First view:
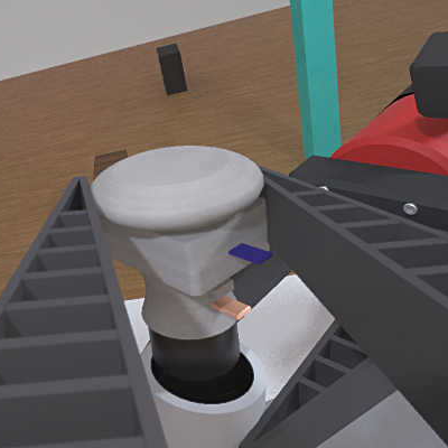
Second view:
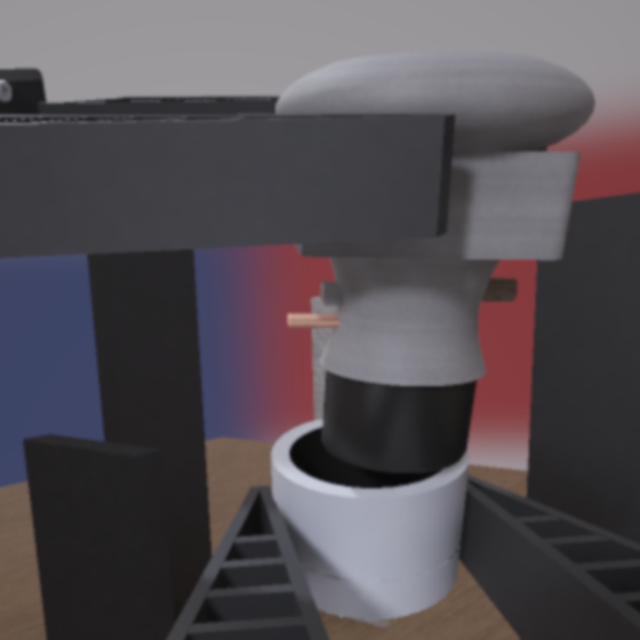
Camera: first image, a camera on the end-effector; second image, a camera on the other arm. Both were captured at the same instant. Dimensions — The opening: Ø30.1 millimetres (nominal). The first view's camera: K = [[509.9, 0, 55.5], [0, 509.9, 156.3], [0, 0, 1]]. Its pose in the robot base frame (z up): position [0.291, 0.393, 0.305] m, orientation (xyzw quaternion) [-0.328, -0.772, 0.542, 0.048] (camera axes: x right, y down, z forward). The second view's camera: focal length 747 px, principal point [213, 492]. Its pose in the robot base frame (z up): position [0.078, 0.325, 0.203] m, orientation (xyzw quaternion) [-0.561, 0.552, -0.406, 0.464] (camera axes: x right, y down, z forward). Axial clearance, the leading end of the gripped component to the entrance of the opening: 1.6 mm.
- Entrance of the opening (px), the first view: [200, 366]
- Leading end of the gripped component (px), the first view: [195, 352]
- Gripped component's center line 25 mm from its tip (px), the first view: [185, 281]
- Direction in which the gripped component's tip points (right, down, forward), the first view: [0.19, 0.94, 0.28]
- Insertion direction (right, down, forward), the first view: [0.08, 0.95, 0.29]
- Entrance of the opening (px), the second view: [367, 451]
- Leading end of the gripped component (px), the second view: [392, 448]
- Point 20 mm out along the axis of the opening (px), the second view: [370, 349]
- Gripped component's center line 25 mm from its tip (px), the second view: [406, 312]
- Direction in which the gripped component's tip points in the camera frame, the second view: [0.00, 0.92, 0.39]
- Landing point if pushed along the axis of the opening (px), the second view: [391, 455]
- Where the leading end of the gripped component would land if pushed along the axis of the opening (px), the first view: [195, 356]
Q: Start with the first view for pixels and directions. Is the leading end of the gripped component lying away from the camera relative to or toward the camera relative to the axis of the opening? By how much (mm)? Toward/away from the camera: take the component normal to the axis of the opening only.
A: 4.4 mm away
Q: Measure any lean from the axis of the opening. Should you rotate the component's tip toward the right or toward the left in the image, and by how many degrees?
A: Toward the left, 6.5°
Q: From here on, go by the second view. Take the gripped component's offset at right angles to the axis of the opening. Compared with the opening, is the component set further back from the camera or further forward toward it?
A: Further forward
